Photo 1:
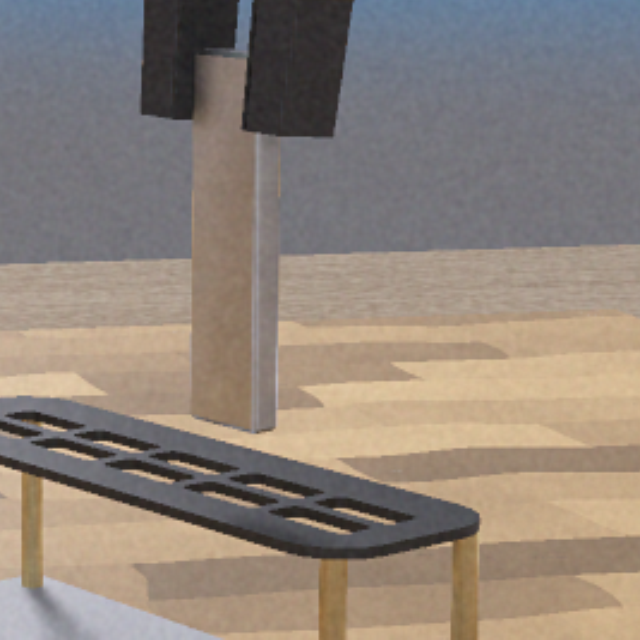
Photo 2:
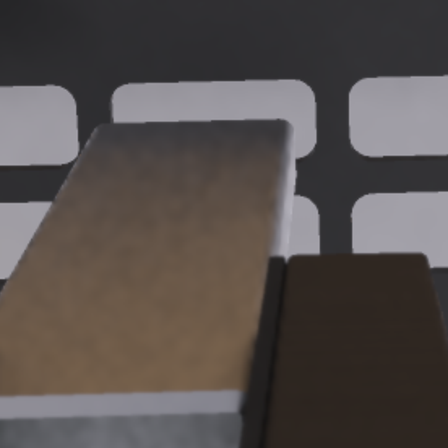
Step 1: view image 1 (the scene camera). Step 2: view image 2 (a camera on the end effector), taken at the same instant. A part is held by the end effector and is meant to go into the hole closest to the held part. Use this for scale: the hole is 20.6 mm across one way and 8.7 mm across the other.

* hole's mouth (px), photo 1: (231, 494)
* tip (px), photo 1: (233, 424)
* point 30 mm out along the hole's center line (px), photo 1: (232, 342)
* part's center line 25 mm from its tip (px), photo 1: (234, 297)
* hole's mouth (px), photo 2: (213, 123)
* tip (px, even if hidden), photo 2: (195, 154)
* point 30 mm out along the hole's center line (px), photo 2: (189, 201)
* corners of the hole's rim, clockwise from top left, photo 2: (108, 84), (314, 79), (317, 163), (113, 168)
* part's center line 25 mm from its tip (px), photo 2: (171, 227)
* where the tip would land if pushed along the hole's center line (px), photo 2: (206, 121)
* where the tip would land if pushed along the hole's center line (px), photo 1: (232, 495)
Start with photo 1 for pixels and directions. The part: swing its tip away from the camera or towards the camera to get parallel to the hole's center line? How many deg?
0°
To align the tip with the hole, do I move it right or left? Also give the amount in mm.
0.3 mm left
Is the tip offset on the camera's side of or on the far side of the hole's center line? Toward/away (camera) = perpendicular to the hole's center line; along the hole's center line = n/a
camera's side
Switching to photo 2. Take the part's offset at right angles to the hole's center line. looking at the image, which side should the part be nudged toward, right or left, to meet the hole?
right
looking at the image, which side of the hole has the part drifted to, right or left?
left
